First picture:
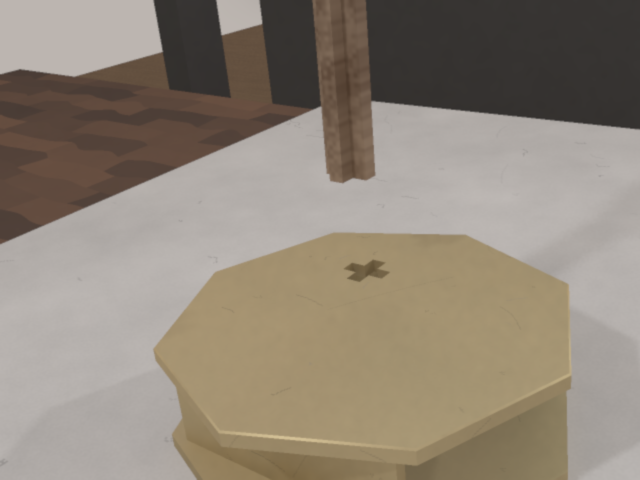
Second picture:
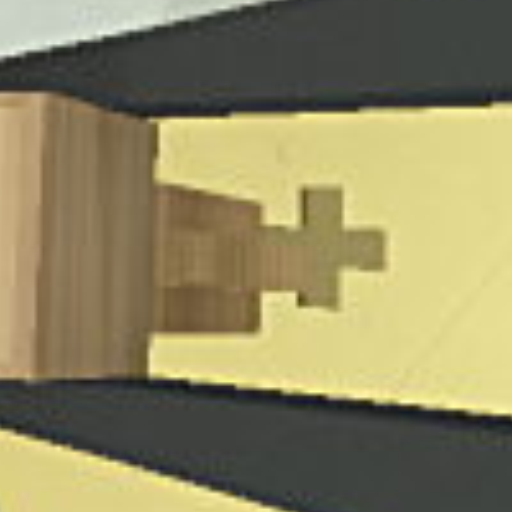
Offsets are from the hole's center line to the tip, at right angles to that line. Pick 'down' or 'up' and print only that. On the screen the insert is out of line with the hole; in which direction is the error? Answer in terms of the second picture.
down
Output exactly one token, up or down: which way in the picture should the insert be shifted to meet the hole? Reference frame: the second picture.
up
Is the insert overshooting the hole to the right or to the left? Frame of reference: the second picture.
left
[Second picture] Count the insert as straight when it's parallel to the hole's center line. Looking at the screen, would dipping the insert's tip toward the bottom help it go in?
No
